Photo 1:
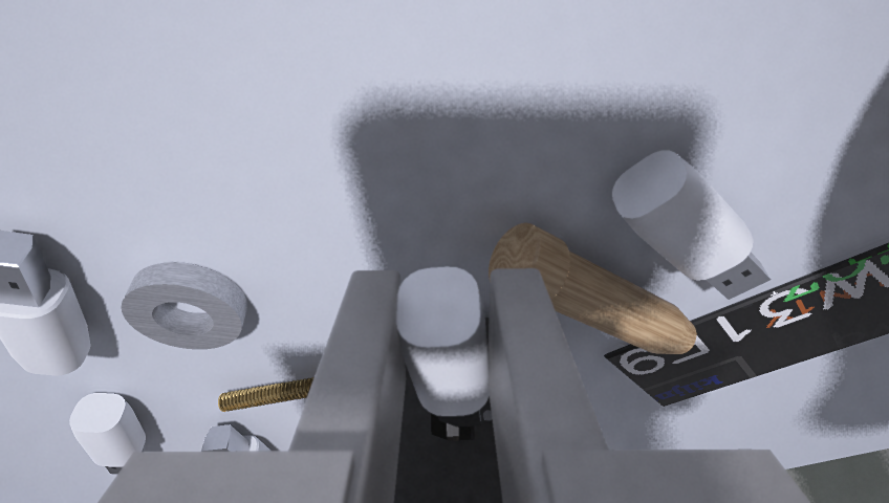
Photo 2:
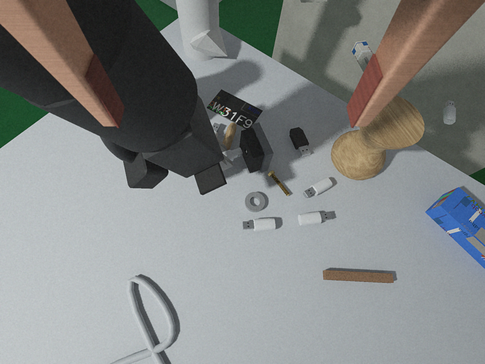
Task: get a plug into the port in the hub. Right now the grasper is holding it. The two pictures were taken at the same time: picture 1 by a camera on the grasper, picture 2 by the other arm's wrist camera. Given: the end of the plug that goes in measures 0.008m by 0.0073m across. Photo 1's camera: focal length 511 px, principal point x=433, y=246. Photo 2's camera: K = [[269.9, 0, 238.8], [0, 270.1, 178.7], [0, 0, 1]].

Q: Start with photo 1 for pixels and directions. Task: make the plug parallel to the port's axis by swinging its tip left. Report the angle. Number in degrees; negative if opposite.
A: 5.2
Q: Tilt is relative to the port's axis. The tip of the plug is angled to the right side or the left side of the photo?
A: It is angled to the right side.
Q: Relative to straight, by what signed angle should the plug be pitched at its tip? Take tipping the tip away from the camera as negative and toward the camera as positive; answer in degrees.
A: +5.2°
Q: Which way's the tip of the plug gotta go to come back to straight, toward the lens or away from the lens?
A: Toward
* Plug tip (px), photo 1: x=459, y=404
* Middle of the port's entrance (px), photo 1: x=452, y=417
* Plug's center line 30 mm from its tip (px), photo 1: x=441, y=322
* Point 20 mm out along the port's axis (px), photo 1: x=452, y=362
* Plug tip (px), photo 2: x=241, y=151
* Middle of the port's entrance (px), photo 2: x=245, y=151
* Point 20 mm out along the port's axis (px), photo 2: x=229, y=156
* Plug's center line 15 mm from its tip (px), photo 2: x=229, y=156
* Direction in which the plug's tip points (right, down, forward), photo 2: [0.89, -0.35, 0.30]
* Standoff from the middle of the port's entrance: 5 mm
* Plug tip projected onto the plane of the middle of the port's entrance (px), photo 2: x=245, y=150
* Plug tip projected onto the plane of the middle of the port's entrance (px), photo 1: x=459, y=417
